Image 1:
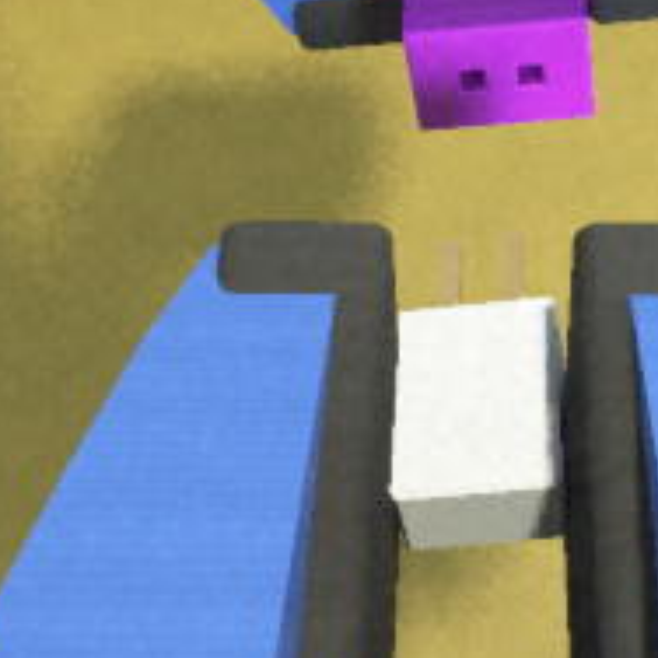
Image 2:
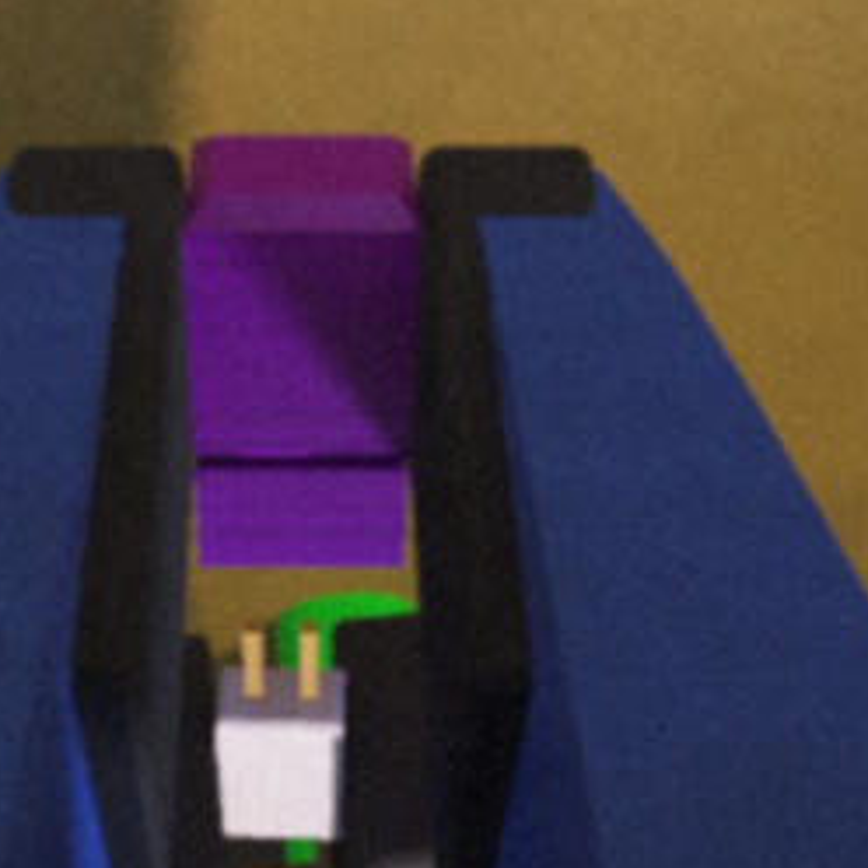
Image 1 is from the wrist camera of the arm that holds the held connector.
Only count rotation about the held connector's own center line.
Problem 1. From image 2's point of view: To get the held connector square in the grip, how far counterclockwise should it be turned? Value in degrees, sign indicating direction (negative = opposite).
8

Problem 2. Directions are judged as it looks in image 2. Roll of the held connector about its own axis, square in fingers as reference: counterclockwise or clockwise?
Clockwise

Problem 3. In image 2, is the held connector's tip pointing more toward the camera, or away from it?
Toward

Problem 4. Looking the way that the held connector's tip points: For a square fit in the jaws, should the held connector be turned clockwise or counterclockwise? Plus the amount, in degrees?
8° clockwise

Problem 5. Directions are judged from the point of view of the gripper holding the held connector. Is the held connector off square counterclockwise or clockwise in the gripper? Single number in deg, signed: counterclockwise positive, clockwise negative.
8

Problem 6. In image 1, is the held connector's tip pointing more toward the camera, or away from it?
Away
